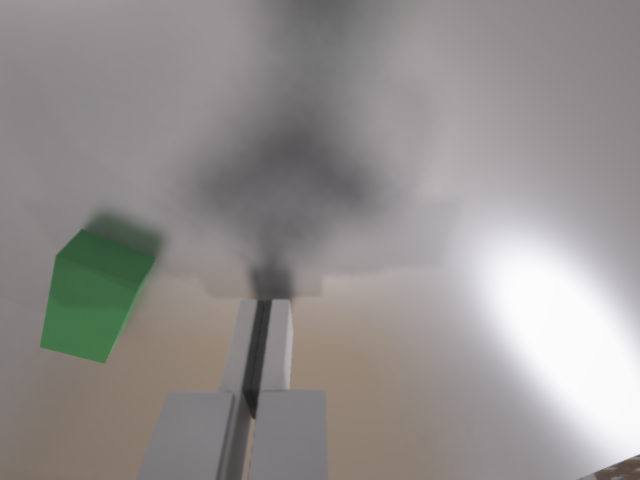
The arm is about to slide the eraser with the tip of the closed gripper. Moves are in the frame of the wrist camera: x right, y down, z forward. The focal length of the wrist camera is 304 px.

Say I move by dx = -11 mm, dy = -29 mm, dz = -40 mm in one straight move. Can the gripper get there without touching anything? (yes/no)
yes

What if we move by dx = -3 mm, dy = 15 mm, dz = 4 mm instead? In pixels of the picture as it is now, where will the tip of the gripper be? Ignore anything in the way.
(262, 355)
